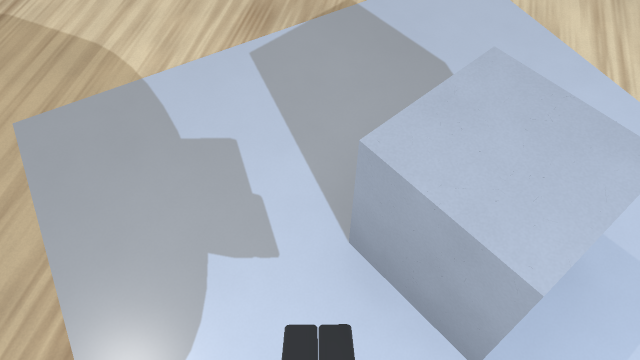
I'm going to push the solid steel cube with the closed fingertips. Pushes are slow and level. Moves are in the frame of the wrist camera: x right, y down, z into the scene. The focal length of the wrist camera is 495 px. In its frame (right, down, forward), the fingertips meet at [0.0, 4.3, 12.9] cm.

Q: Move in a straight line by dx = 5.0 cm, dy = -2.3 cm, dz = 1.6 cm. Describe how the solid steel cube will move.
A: It slides, and turns counterclockwise by about 20° (seen from above).
